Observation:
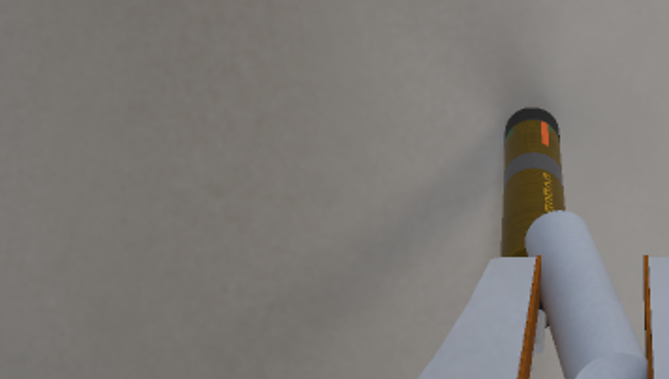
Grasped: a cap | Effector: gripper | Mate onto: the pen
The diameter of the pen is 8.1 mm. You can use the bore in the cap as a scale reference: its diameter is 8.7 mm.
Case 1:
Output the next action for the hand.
Swing the cap's rear end 8 degrees to the left and 3 degrees away from the viewer, pivoting on its leading end. Shift the cap 4 mm to the left and 32 mm away from the viewer. Then push it straight on.
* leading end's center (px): [557, 238]
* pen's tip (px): [537, 349]
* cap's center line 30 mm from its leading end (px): [596, 344]
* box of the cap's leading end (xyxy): [524, 209, 588, 266]
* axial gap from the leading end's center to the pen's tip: 11 mm
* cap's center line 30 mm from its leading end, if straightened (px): [565, 357]
